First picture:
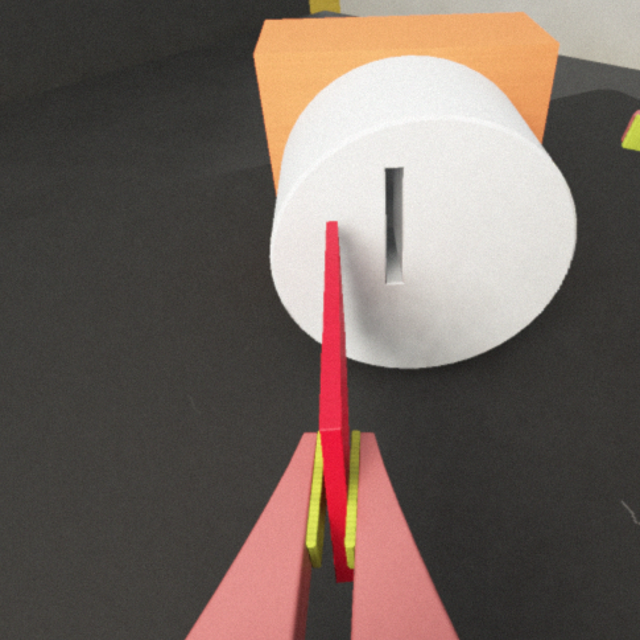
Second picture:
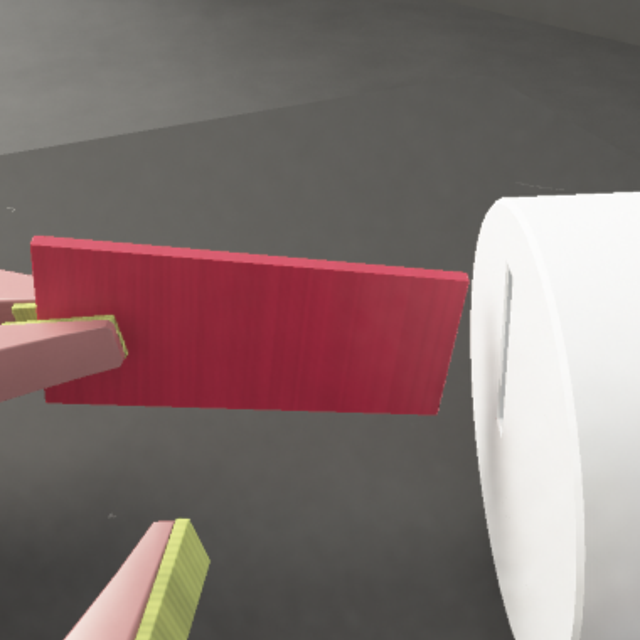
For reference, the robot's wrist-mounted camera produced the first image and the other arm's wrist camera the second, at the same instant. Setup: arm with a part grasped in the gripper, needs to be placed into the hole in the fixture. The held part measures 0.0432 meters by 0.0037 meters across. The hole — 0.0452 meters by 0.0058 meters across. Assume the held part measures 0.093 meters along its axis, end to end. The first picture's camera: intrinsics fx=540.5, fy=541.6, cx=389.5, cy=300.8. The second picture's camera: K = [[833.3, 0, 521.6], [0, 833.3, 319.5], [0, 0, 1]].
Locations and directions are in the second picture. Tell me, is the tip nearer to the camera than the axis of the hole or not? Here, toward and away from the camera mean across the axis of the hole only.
No
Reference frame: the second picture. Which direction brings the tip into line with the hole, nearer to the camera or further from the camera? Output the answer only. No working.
Nearer
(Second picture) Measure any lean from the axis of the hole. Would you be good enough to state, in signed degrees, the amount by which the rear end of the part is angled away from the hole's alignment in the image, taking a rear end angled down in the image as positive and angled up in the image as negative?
-7.7°
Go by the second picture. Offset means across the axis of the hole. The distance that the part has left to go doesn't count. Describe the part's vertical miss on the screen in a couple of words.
Too far up
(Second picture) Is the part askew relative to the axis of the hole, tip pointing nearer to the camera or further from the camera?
Further
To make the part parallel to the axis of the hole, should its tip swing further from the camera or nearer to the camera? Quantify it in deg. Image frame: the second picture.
Nearer, 6.4°
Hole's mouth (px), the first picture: (394, 230)
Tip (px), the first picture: (336, 280)
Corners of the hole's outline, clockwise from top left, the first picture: (385, 169), (403, 168), (402, 282), (386, 283)
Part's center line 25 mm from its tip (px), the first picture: (336, 320)
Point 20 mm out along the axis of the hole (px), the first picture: (400, 266)
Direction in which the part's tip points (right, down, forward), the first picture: [-0.09, -0.50, 0.86]
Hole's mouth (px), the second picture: (504, 354)
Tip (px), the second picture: (451, 347)
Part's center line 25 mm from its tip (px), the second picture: (352, 341)
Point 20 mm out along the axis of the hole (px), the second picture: (416, 361)
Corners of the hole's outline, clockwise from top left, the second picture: (506, 263), (512, 278), (501, 434), (496, 418)
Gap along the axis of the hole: 8.8 mm
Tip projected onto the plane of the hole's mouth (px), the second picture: (485, 344)
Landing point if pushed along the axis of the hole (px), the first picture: (335, 265)
